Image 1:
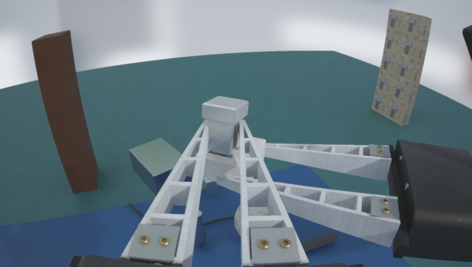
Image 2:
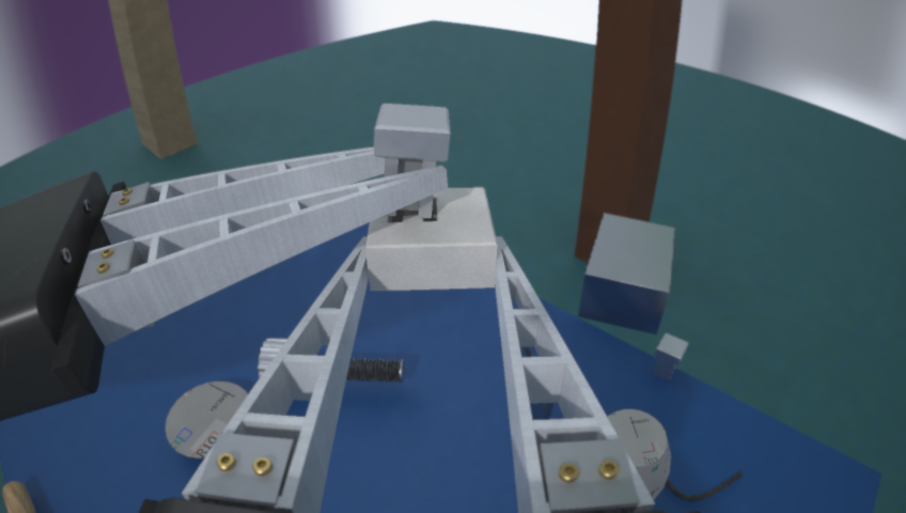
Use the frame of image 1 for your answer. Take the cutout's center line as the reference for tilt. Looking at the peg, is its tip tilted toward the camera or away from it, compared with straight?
toward
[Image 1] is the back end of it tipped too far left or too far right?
right
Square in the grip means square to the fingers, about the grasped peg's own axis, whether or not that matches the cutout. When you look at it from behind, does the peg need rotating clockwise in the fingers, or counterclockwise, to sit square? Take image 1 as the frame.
counterclockwise
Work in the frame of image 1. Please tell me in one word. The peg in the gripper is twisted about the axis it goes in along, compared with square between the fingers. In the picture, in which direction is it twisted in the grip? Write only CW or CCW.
CW
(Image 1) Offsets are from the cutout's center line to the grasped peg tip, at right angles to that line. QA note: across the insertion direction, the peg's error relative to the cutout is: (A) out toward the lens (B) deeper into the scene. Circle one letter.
A
